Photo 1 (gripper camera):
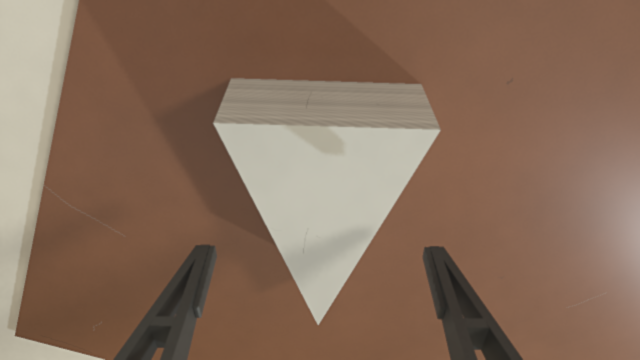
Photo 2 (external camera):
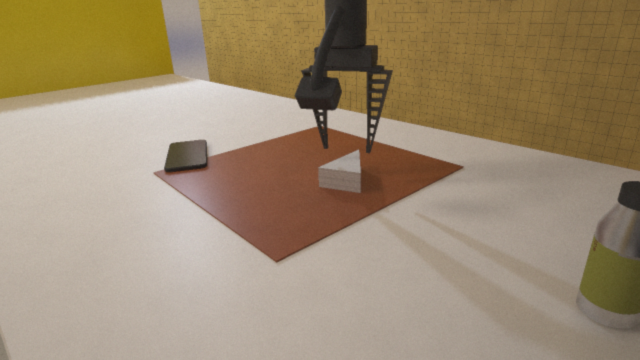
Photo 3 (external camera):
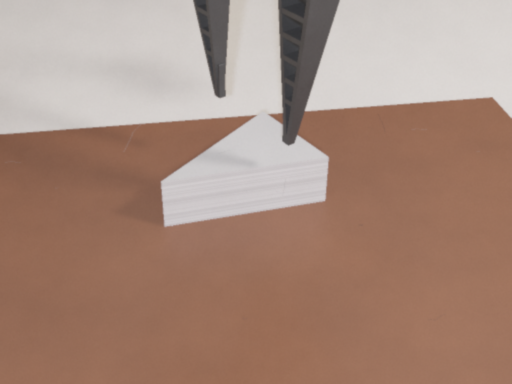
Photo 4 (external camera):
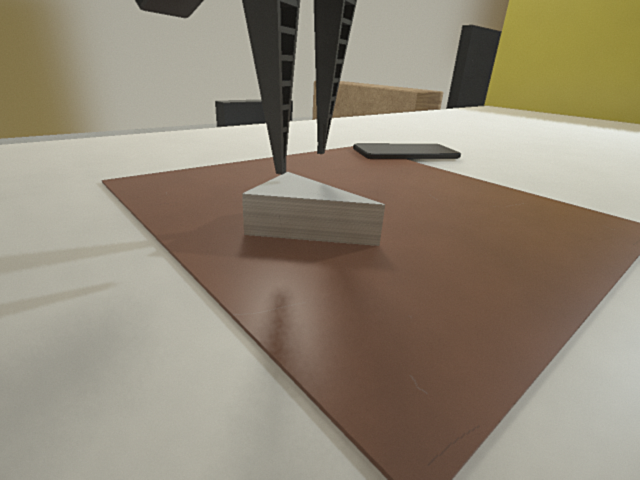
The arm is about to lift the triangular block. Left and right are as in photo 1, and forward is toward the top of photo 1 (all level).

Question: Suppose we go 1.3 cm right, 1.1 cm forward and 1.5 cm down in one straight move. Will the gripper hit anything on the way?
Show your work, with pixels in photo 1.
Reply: Path of the gripper's tip: (319, 250) to (361, 192)
Height above the table: 5.2 cm to 3.7 cm
Nothing is in the way.
Answer: No
